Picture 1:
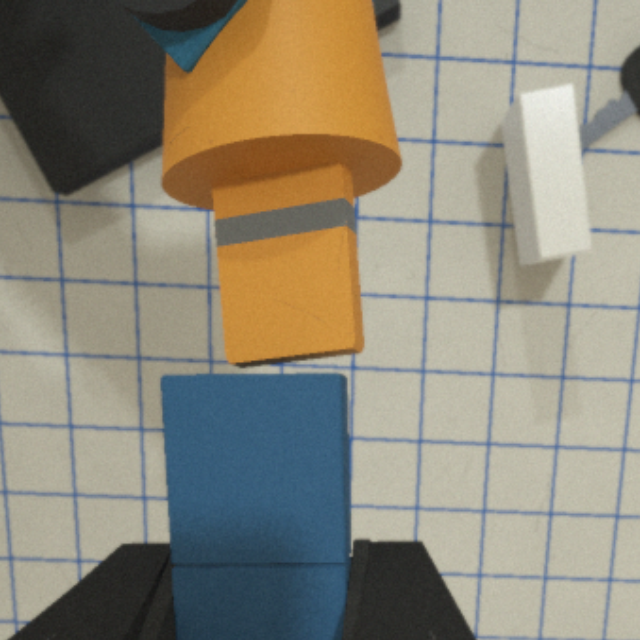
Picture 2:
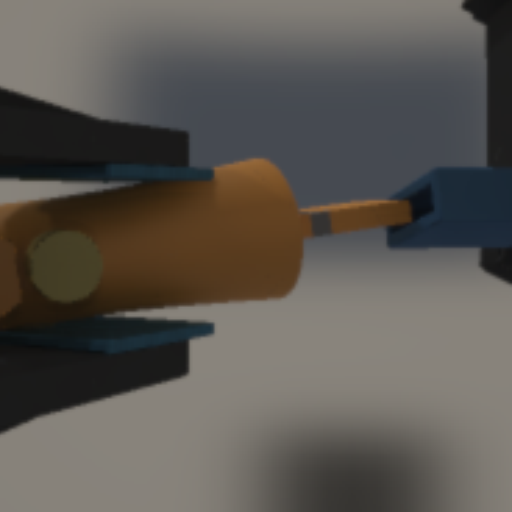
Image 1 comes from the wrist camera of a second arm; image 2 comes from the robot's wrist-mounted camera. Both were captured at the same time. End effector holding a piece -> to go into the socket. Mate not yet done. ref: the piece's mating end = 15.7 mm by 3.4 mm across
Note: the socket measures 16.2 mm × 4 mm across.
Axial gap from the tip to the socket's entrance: 2 mm
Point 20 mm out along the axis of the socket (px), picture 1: (249, 191)
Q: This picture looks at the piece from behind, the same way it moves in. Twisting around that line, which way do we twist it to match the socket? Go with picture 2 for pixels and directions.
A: Counterclockwise.
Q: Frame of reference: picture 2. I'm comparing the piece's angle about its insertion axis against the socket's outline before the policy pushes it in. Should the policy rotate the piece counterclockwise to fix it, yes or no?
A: Yes.
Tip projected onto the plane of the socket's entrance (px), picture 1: (295, 374)
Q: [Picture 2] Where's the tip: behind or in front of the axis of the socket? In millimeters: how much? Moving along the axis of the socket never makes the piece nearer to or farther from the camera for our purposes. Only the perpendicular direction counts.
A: 5 mm behind
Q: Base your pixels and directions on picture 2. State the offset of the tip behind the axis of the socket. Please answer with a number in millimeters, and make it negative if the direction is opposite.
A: 5
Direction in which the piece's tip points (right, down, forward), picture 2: [0.92, -0.13, 0.37]
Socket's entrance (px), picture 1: (256, 374)
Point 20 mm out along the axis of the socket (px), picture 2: (282, 210)
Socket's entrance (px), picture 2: (409, 210)
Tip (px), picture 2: (386, 210)
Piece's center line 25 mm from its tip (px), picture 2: (235, 233)
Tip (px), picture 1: (295, 358)
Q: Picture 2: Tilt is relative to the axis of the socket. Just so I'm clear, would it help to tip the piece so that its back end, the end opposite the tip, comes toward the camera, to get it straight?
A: No
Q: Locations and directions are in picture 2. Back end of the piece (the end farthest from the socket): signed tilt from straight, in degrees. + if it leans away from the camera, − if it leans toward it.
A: -6°
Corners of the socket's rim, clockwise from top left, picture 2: (388, 209), (430, 183), (433, 210), (390, 234)
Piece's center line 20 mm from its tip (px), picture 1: (281, 181)
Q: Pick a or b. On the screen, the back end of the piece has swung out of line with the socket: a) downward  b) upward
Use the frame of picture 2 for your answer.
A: a
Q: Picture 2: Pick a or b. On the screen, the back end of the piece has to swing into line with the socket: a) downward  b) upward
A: b
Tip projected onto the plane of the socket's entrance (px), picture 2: (397, 210)
